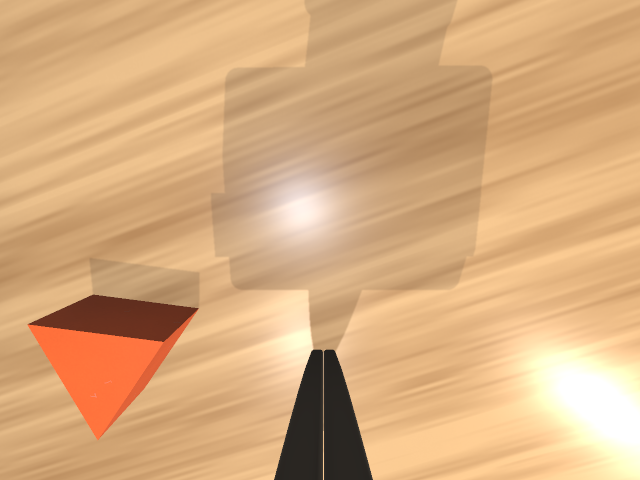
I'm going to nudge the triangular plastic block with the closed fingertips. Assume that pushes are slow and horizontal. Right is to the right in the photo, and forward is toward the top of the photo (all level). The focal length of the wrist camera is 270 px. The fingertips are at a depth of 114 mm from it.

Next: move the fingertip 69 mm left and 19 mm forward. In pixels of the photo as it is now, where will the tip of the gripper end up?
(155, 317)

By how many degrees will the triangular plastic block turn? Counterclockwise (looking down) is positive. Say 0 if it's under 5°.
38

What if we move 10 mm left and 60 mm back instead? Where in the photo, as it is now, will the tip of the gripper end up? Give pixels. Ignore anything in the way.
(301, 476)

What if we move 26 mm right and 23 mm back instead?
(383, 408)

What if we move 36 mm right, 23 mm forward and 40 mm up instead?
(464, 375)
